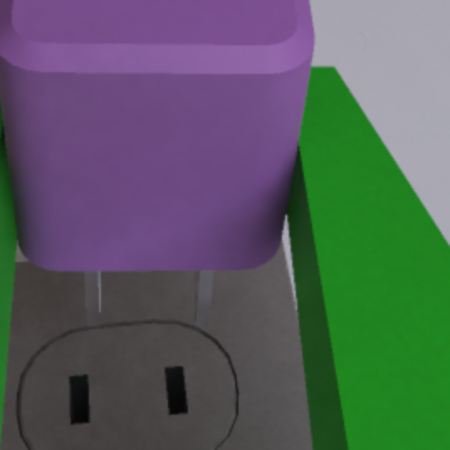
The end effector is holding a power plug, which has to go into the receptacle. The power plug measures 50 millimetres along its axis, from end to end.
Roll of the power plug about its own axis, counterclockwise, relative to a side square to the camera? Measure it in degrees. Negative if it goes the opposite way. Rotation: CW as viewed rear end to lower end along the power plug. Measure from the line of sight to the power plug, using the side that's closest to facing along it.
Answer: +2
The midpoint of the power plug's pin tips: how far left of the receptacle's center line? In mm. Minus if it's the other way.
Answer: -3
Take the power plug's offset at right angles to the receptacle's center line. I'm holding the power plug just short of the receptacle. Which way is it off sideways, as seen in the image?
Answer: Right.
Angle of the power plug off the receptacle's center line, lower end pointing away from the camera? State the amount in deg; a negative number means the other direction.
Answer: +4
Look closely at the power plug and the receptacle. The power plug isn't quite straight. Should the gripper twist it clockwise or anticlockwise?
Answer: anticlockwise
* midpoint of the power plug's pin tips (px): (147, 305)
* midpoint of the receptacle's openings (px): (128, 394)
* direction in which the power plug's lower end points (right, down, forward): [-0.06, 0.67, 0.74]
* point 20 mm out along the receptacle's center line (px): (120, 302)
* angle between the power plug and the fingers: 87°
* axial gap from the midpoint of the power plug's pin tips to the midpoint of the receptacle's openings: 19 mm
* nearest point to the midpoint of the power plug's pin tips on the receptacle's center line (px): (121, 305)
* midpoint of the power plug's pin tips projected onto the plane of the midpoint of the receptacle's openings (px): (152, 394)
